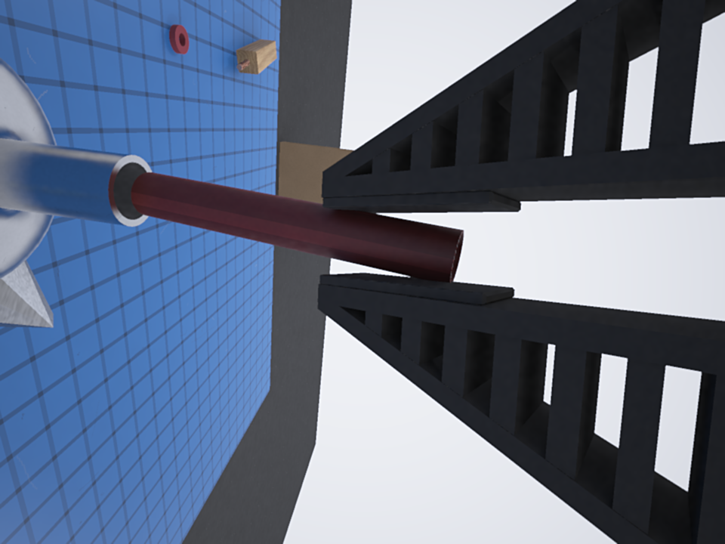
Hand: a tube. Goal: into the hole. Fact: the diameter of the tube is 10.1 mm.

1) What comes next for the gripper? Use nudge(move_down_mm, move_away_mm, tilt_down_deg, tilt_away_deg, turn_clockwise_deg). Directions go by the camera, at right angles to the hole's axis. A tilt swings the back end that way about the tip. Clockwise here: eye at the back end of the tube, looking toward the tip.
nudge(-0.1, -3.8, -3, 14, 0)
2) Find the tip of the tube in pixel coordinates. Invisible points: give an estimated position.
(150, 194)
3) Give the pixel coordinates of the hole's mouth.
(133, 191)
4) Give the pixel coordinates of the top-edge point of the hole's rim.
(135, 162)
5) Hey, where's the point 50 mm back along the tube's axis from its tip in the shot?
(346, 235)
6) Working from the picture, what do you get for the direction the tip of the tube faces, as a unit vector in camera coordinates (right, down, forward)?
[-0.92, -0.22, 0.31]
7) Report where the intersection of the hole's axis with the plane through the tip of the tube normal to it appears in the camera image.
(139, 192)
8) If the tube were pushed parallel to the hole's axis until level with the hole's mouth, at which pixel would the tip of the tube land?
(144, 193)
